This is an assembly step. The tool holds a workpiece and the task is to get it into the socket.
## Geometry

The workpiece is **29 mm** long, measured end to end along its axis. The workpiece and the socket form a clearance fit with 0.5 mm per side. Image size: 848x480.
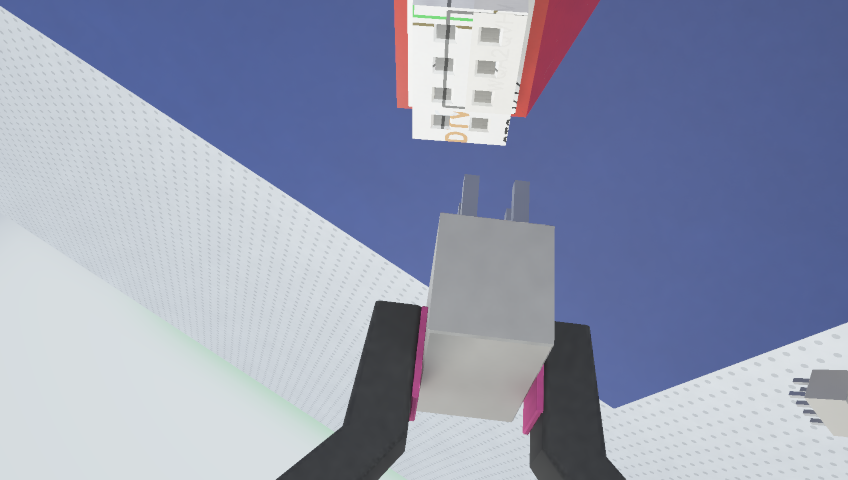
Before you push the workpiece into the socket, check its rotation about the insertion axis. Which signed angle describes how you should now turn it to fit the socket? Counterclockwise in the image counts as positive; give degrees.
+3°
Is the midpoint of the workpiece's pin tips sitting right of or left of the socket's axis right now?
right
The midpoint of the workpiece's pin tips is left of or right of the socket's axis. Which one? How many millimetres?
right, 5.7 mm
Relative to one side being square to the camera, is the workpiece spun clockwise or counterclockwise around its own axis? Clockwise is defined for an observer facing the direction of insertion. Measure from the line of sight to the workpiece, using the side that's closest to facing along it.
clockwise
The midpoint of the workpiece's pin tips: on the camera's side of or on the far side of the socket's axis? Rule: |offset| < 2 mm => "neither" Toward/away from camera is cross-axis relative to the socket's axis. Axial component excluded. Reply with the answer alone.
far side
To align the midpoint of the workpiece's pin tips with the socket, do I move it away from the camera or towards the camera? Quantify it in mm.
towards, 2.5 mm
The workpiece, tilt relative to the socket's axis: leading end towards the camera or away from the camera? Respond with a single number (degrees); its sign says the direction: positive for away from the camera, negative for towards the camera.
0
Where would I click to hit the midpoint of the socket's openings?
(463, 82)
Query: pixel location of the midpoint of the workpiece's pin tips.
(485, 223)
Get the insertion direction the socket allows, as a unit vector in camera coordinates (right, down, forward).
[0.09, -0.85, 0.52]
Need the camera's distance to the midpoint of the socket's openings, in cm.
14.4 cm
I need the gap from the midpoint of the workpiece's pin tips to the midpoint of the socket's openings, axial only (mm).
30.4 mm
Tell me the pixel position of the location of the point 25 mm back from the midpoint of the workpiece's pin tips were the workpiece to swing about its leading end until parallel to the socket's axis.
(479, 356)
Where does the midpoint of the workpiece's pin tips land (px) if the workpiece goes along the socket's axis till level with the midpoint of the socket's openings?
(492, 93)
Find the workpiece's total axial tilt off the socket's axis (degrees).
1°
